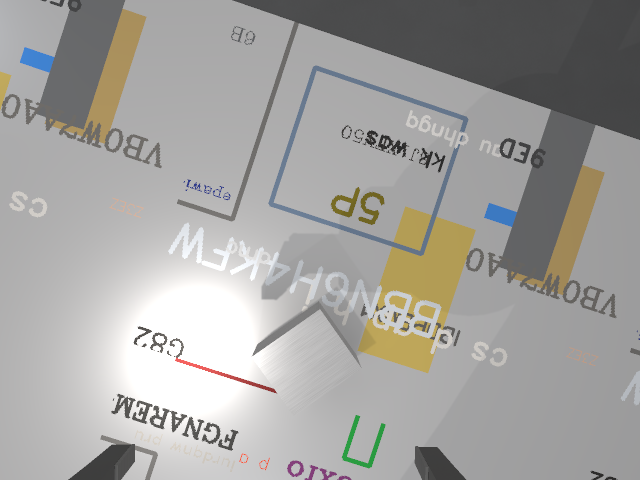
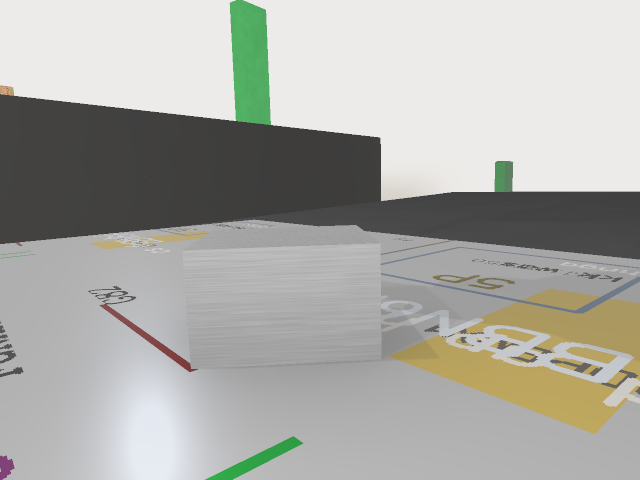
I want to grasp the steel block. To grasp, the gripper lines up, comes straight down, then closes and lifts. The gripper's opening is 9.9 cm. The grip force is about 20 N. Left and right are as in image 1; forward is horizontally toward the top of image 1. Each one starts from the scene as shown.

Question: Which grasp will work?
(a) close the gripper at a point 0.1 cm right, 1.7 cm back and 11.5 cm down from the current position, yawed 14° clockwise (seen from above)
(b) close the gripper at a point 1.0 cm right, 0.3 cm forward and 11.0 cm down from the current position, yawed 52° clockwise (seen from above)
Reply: (b)
